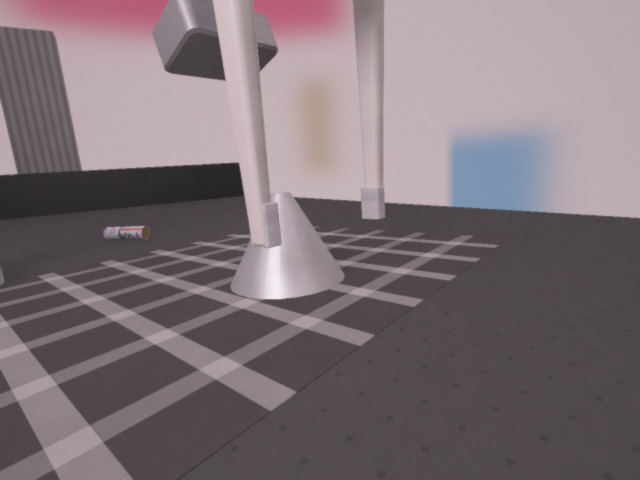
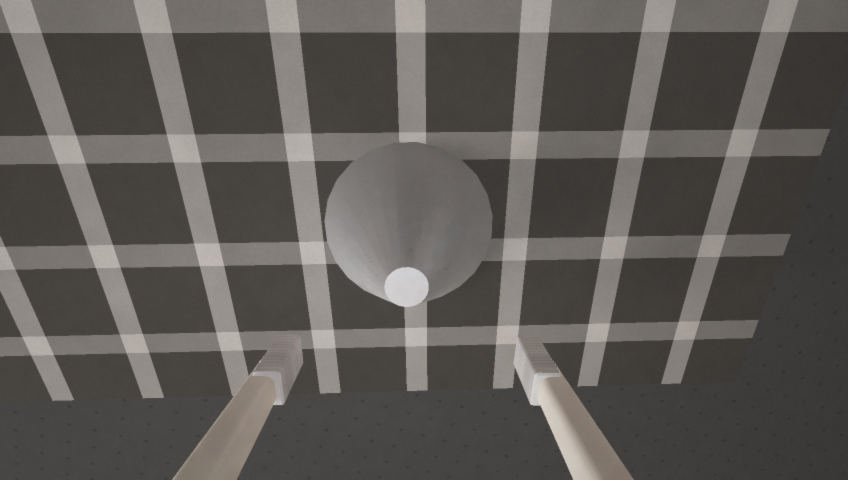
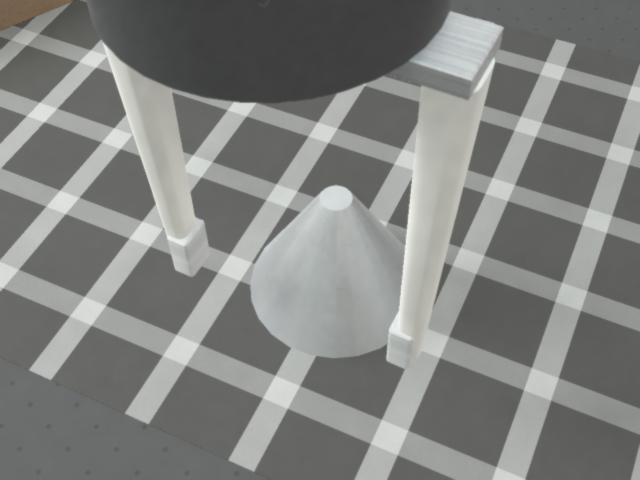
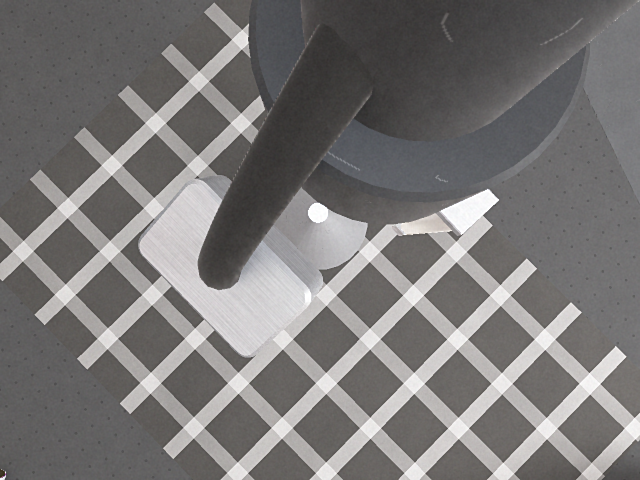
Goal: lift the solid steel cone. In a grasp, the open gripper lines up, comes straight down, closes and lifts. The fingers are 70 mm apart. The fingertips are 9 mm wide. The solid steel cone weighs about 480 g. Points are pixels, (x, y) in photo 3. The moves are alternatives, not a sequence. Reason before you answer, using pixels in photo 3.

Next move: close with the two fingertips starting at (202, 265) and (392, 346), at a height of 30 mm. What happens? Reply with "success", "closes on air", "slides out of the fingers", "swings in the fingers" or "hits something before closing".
Way in: clear.
Between the pads: nothing. They close 13 mm to the side of it.
Answer: closes on air

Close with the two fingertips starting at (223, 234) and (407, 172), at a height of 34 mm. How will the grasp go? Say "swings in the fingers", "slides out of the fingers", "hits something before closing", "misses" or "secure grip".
Way in: clear.
The fingers overlap it by 10 mm from their tips.
They meet a corner or a slope.
That's too steep for friction to hold.
Answer: slides out of the fingers
